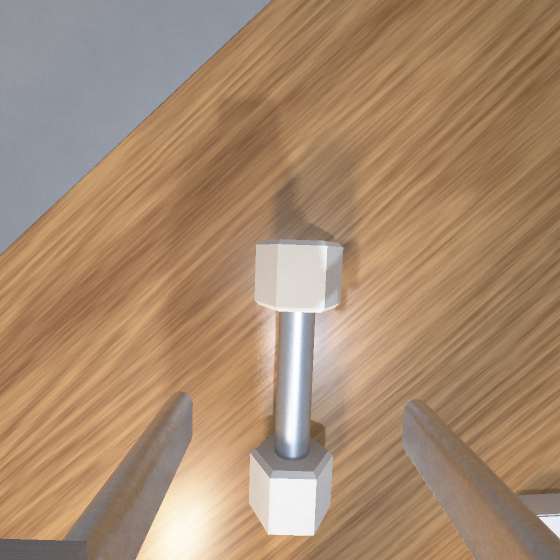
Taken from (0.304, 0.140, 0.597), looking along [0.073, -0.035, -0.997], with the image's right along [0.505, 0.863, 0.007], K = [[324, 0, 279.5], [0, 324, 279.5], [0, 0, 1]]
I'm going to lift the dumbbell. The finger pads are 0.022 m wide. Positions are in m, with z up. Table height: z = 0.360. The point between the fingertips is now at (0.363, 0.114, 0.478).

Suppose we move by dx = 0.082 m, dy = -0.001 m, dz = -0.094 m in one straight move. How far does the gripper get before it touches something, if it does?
About 0.107 m
